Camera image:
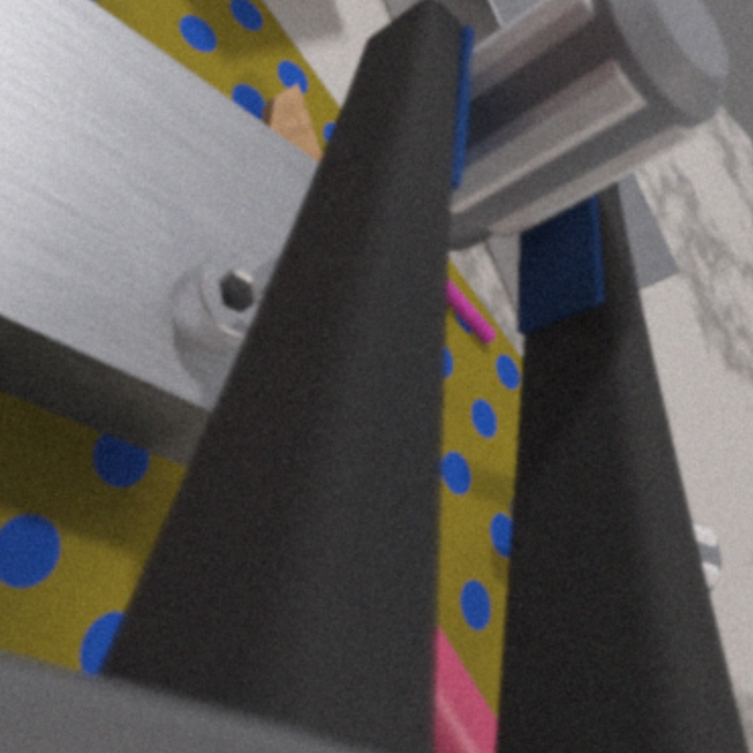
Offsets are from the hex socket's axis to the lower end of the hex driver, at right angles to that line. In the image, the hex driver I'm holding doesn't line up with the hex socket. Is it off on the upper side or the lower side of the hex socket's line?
lower
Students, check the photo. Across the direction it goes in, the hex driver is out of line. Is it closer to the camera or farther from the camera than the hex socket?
Closer
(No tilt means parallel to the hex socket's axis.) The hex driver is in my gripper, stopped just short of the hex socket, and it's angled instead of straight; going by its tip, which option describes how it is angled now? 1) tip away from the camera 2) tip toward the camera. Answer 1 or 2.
1
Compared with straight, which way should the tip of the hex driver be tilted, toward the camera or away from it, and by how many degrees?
Toward the camera, 5°
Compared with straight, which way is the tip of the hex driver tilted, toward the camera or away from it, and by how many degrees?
Away from the camera, 5°
